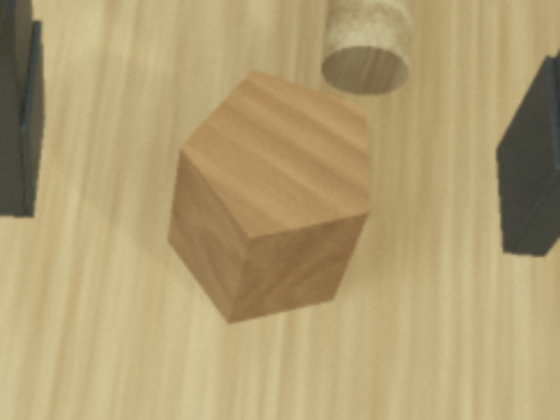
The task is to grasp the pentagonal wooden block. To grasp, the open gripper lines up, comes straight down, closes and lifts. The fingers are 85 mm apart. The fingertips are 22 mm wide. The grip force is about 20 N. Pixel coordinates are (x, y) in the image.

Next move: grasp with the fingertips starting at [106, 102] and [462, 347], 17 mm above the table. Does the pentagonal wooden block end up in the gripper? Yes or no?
Yes
